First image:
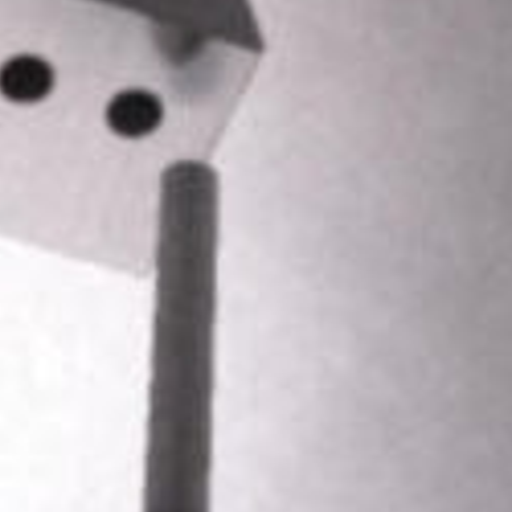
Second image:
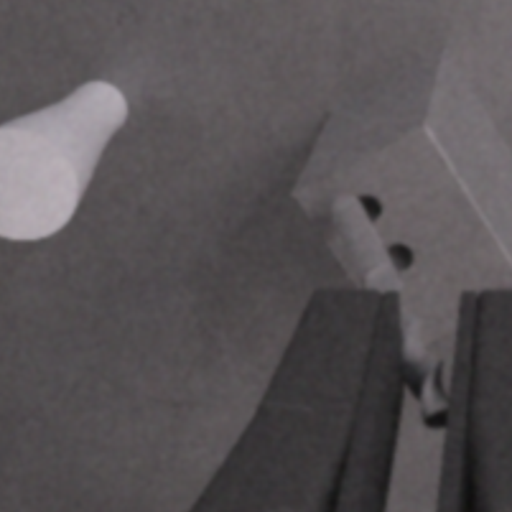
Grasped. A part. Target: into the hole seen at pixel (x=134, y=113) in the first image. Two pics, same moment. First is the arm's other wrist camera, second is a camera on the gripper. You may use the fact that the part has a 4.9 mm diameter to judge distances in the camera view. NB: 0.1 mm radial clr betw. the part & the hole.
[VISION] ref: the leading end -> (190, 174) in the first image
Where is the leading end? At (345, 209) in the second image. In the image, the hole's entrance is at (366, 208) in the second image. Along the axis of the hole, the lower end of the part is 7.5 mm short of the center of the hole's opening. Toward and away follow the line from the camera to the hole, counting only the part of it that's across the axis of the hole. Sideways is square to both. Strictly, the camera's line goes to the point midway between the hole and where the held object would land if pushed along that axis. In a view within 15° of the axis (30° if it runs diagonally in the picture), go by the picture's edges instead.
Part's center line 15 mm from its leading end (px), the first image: (183, 326)
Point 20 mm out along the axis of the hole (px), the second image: (348, 264)
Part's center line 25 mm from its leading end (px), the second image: (371, 262)
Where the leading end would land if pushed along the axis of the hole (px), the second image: (352, 190)
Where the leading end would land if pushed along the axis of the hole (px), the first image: (177, 124)
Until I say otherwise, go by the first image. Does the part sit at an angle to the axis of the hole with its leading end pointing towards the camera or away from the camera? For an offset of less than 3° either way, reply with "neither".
Towards
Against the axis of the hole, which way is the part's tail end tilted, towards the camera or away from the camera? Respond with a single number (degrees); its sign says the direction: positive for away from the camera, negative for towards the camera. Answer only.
13
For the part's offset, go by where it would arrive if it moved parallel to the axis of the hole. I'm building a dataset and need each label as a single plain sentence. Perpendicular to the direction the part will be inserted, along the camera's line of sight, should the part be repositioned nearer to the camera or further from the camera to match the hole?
It should be repositioned nearer to the camera.
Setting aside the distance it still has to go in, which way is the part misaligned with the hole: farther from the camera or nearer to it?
Farther
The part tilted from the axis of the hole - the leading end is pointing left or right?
Right
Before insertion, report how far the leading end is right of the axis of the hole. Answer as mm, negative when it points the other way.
3
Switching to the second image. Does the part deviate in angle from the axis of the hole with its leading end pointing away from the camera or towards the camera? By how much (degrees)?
12° away
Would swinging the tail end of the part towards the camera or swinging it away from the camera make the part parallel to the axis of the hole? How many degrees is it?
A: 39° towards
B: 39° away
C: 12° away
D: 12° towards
C
